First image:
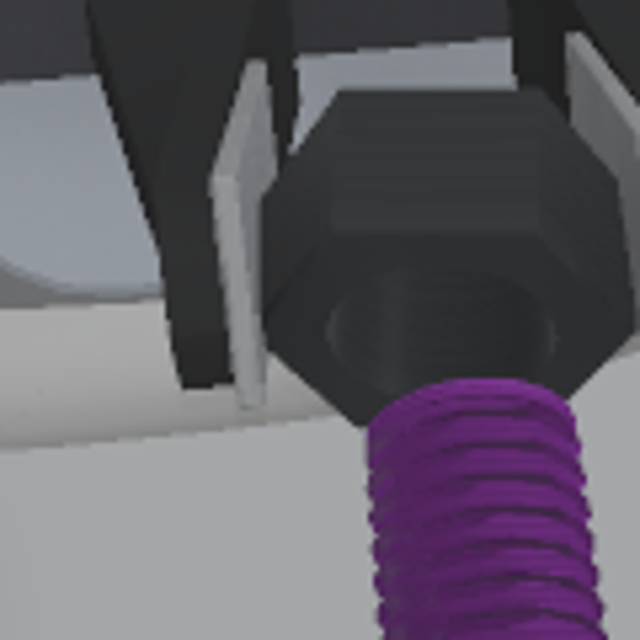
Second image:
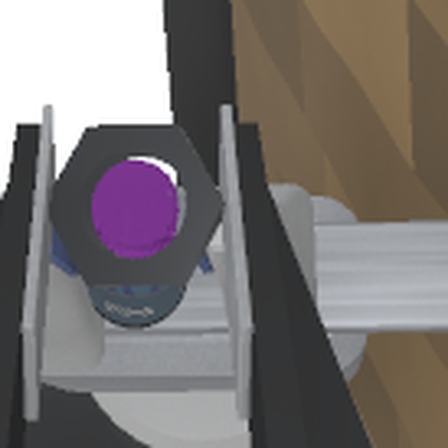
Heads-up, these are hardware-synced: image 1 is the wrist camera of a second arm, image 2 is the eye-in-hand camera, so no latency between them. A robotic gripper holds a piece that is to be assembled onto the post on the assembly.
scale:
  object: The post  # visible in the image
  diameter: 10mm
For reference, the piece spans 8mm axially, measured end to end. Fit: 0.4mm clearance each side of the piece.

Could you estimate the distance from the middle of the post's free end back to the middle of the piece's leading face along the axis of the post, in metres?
0.0059 m

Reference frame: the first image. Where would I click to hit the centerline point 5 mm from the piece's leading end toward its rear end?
(444, 254)

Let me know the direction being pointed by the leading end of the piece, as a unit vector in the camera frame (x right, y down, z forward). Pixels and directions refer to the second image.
[0.11, 0.23, 0.97]

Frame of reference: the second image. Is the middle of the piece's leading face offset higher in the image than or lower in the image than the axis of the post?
Lower

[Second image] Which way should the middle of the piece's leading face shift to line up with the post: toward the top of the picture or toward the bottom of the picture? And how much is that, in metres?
Up, 0.0015 m

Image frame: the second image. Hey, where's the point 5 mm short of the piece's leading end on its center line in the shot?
(136, 206)

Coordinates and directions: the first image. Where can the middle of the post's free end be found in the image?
(470, 428)

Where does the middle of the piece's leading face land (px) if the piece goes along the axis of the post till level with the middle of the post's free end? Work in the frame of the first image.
(453, 446)

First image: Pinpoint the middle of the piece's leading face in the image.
(442, 337)

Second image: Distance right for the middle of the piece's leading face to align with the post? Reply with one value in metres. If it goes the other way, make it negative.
-0.0008

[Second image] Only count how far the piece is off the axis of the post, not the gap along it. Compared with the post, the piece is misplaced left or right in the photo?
Right

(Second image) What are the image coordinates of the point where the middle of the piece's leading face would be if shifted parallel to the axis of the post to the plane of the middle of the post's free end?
(141, 217)

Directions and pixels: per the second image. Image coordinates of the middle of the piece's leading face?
(141, 208)

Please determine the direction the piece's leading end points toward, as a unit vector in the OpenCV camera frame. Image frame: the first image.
[0.00, 0.81, -0.58]

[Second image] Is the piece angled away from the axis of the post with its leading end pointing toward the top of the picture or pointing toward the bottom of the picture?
Up

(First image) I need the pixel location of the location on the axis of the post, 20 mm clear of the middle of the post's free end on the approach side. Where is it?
(431, 78)

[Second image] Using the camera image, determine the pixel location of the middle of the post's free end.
(134, 203)

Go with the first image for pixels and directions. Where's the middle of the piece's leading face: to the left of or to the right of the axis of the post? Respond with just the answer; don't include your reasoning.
Left
